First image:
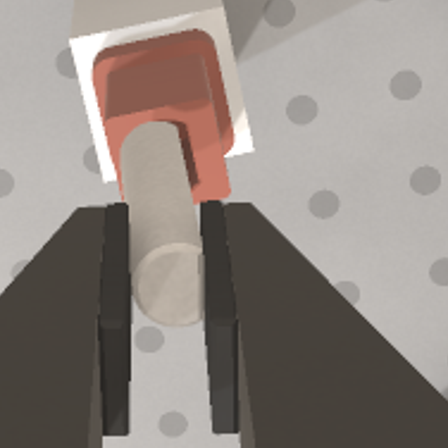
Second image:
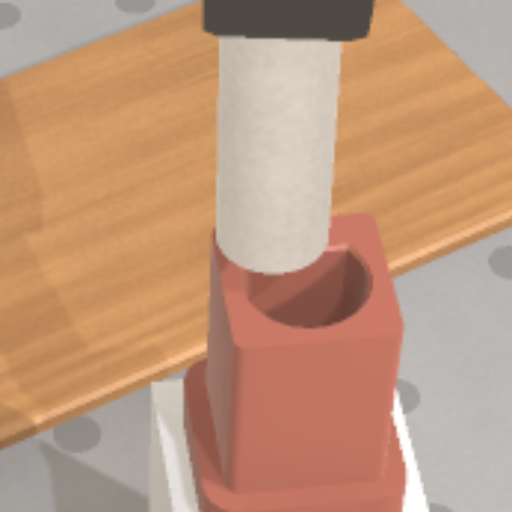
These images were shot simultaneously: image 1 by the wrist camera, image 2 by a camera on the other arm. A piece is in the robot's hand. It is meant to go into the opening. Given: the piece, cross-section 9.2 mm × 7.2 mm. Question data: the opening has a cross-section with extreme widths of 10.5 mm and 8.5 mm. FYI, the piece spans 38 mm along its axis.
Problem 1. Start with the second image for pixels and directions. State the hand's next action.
Roll the piece 11° counterclockwise, as seen from its tail end. Shift the piece 3 mm right and 2 mm to the far side. Then slide it straight in.
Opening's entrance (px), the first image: (168, 158)
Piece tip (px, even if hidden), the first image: (156, 154)
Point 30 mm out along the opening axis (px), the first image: (176, 259)
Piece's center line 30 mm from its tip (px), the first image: (172, 253)
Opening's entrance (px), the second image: (306, 279)
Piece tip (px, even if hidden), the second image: (271, 239)
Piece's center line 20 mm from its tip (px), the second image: (279, 50)
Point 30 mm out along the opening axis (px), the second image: (329, 6)
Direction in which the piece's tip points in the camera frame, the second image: [0.08, 0.68, 0.73]
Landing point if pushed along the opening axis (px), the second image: (268, 291)
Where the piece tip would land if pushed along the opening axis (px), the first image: (155, 136)
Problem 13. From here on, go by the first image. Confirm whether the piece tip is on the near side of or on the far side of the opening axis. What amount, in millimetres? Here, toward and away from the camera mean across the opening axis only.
Near side, 3 mm
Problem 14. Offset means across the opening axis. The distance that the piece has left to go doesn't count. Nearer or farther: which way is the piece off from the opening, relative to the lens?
Nearer
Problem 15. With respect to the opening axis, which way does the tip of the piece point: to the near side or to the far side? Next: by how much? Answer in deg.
Far side, 1°
